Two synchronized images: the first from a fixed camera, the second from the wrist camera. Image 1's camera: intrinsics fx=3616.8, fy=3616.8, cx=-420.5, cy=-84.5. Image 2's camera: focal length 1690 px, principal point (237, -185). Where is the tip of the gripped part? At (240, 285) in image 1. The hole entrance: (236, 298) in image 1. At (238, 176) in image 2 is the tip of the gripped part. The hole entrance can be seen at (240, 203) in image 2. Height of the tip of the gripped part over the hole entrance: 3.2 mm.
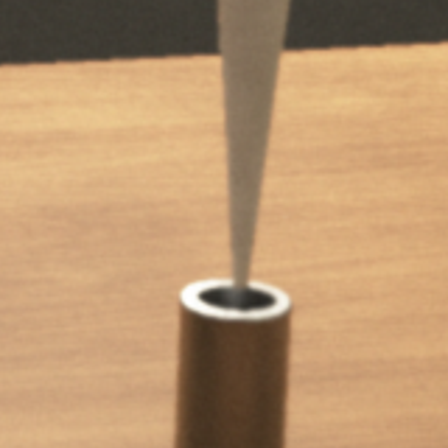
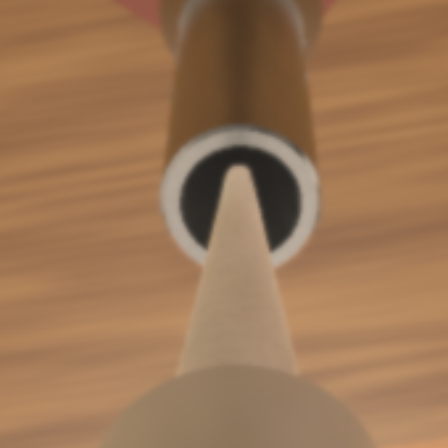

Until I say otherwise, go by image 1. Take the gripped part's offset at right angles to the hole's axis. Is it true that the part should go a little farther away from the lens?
Yes
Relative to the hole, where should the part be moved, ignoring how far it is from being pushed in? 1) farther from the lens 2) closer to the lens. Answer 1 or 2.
1
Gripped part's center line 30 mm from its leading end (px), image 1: (250, 64)
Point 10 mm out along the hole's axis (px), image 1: (239, 226)
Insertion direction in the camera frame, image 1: [0.00, 0.97, 0.24]
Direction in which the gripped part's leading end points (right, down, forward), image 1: [0.00, 0.97, 0.24]
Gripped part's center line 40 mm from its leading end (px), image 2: (237, 423)
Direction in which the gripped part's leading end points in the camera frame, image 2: [0.00, -0.19, 0.98]
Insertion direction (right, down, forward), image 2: [0.00, -0.19, 0.98]
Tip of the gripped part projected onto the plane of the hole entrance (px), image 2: (238, 162)
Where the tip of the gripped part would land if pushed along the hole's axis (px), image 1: (239, 308)
